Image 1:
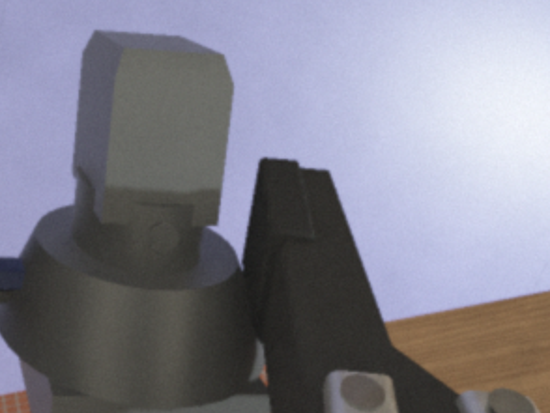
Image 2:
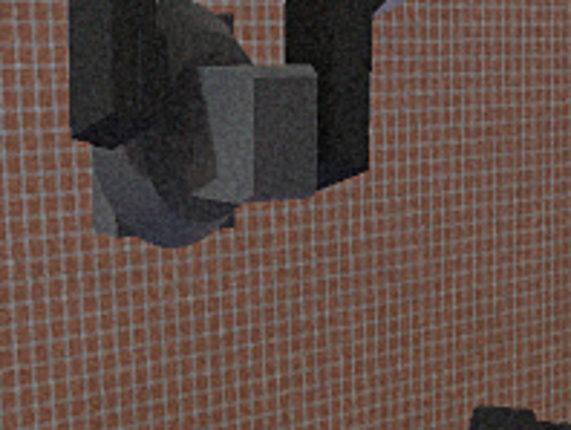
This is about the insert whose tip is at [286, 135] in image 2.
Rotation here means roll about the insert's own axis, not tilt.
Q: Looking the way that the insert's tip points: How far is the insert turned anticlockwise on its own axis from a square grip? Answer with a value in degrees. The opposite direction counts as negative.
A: -13.6
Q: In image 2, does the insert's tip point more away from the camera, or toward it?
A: Toward
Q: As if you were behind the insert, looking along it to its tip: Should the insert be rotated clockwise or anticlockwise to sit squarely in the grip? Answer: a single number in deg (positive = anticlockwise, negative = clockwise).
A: 13.6
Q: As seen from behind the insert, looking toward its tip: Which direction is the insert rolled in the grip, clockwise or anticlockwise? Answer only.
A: Clockwise
